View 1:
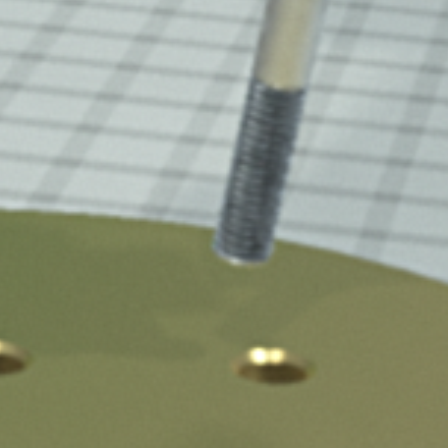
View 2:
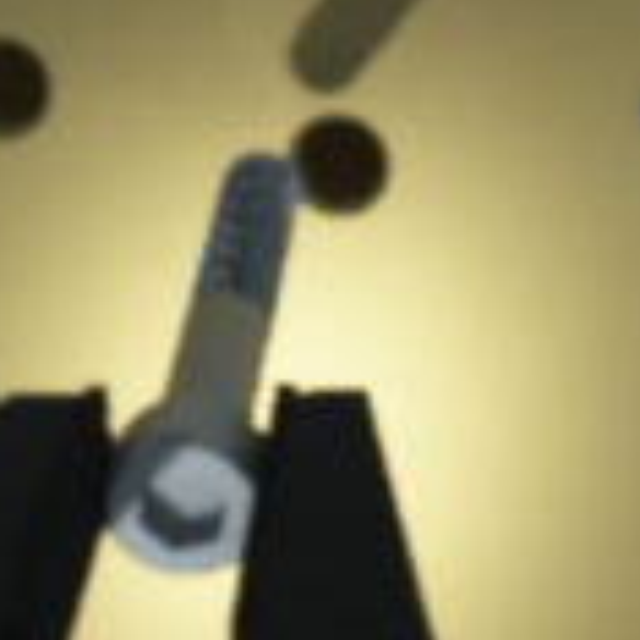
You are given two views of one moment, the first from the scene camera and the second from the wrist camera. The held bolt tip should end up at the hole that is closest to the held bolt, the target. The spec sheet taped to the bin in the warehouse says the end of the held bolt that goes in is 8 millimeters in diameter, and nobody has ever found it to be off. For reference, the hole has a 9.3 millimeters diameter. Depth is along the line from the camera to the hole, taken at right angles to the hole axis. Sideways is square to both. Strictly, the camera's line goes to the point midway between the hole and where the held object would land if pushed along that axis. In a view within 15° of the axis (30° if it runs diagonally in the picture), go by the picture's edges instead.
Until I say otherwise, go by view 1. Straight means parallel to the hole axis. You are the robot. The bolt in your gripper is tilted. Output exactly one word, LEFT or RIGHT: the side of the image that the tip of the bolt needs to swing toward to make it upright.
RIGHT

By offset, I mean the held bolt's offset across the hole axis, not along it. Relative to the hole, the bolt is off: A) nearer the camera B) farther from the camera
B

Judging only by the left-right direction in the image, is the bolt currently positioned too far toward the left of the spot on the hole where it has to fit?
Yes

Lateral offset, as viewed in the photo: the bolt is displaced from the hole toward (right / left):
Left

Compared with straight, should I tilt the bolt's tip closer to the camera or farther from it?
Closer to the camera.

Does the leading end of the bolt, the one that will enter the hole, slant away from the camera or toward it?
away

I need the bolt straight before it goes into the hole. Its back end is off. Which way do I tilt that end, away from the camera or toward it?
Away from the camera.
